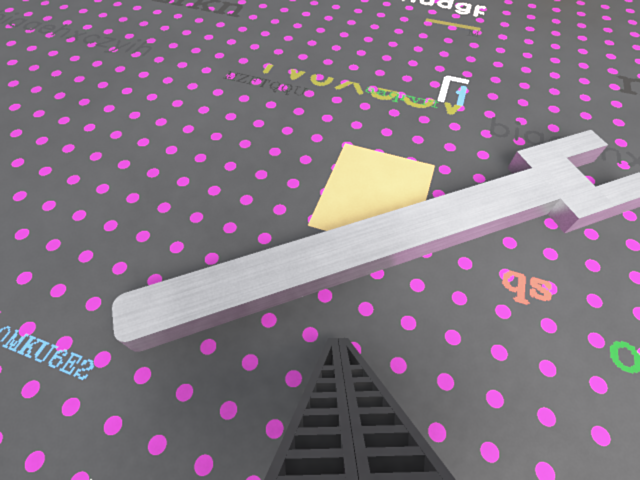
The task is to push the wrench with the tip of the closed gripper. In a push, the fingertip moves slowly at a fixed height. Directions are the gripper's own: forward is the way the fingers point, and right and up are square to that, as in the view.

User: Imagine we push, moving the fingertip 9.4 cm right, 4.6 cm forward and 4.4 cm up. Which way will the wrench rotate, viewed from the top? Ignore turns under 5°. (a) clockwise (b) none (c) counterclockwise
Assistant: b
